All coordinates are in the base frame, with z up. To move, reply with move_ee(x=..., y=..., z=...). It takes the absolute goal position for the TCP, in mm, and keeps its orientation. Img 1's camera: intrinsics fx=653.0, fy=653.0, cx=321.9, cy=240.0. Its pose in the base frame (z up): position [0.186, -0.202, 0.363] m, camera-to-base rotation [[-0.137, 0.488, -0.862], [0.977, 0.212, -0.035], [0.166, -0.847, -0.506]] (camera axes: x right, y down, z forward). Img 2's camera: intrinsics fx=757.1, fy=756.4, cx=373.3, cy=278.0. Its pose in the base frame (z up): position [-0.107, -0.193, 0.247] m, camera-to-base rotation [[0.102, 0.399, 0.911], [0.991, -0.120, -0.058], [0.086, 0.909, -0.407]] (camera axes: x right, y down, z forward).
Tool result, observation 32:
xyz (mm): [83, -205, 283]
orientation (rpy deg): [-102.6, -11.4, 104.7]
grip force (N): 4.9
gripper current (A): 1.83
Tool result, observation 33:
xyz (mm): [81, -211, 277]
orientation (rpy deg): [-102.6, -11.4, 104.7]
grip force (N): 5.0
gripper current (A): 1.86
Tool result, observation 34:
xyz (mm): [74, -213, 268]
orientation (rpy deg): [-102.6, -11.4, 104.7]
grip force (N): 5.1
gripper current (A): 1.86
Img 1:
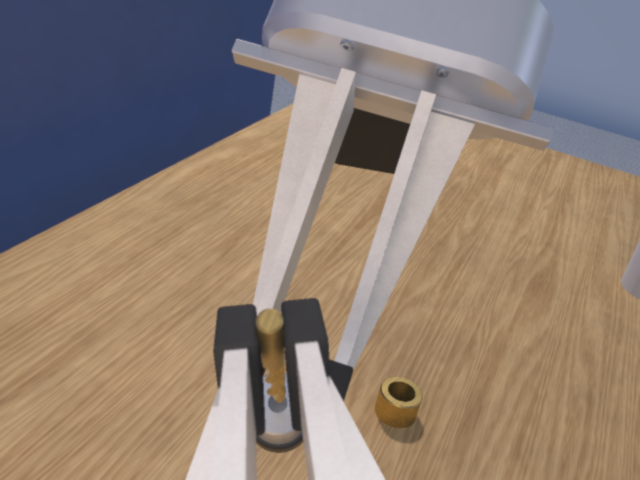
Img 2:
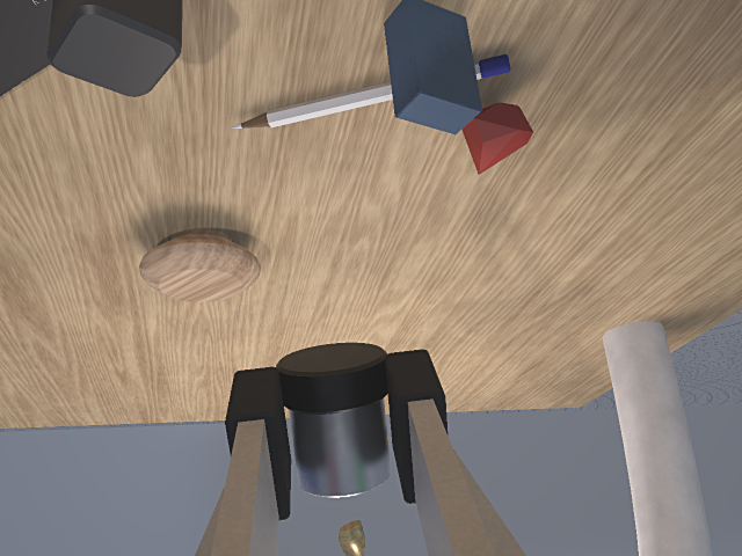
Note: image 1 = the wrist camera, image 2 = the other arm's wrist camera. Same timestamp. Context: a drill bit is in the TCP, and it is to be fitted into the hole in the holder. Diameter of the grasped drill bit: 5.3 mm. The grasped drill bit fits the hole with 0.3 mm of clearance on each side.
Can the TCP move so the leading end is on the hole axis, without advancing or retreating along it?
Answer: move_ee(x=74, y=-213, z=268)
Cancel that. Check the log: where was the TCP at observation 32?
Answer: [83, -205, 283]
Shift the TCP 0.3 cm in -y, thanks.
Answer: move_ee(x=74, y=-216, z=268)
